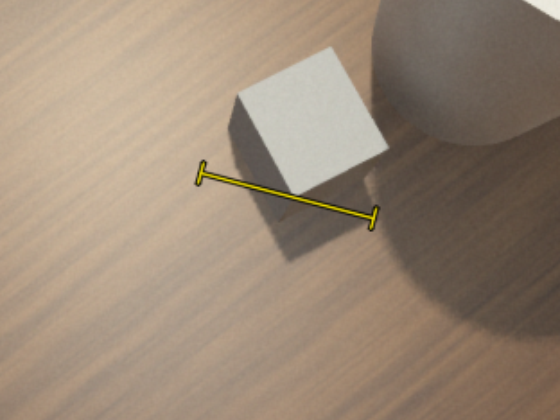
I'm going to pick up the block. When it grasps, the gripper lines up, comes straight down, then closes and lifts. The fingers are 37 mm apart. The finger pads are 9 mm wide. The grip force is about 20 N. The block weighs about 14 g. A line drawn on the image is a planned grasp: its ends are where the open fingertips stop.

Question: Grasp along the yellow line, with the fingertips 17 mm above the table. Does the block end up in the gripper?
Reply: No
